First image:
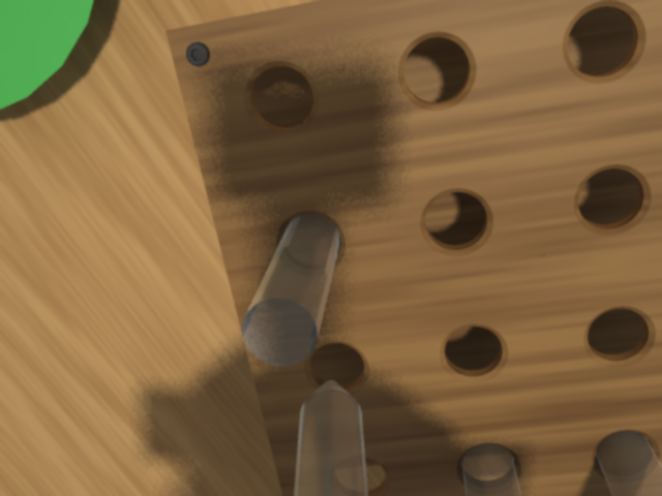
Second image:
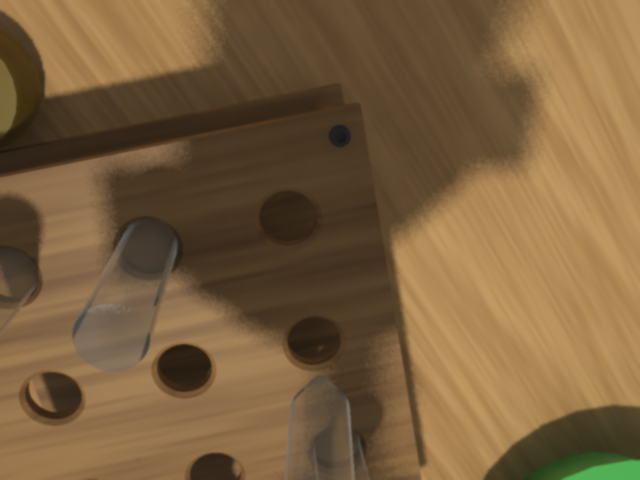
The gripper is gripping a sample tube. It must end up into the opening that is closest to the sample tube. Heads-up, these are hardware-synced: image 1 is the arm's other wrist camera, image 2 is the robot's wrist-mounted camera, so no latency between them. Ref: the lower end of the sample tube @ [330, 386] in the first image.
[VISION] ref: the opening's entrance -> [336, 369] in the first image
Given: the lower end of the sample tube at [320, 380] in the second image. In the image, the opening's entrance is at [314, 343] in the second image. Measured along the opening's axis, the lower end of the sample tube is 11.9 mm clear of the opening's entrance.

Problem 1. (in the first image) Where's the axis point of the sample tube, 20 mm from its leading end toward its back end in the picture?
[330, 443]
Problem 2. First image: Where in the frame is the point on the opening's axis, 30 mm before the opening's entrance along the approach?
[323, 450]
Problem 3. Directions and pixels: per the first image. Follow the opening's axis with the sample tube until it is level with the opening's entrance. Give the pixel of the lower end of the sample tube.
[335, 358]
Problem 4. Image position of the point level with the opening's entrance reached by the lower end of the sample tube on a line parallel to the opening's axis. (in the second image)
[315, 354]
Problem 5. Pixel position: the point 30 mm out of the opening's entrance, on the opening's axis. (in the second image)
[327, 417]
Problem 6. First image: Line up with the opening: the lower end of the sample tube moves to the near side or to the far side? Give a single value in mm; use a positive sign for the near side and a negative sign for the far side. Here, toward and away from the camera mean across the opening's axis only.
-2.9
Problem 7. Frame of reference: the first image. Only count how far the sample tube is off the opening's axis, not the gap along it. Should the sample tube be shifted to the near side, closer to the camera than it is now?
No
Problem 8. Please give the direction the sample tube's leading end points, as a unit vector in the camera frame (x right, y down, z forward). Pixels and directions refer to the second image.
[0.00, -0.34, 0.94]
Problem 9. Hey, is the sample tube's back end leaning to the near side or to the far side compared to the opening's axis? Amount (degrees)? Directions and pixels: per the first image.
near side, 1.2°
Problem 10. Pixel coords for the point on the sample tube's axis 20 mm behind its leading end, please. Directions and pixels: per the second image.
[320, 436]
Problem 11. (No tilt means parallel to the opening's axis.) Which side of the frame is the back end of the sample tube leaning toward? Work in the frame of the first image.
Right
